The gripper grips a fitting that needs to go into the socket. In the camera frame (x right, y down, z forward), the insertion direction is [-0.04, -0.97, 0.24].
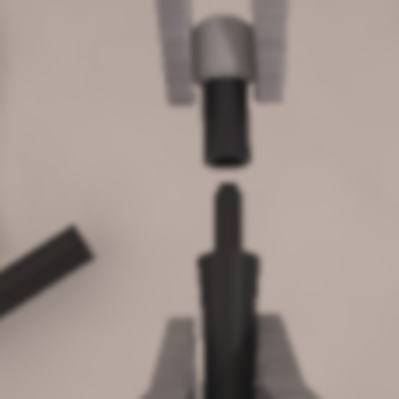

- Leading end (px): (228, 185)
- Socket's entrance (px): (227, 161)
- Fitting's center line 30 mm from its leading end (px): (229, 342)
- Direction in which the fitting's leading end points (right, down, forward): [0.00, -0.94, 0.33]
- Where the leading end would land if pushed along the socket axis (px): (227, 156)
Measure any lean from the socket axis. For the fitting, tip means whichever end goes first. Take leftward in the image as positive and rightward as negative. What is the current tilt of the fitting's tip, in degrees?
-2°
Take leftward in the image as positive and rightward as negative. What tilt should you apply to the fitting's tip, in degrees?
2°
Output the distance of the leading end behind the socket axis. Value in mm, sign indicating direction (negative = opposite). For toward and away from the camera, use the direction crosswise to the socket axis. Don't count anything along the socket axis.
-2.7
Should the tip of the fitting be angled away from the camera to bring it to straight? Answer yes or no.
no
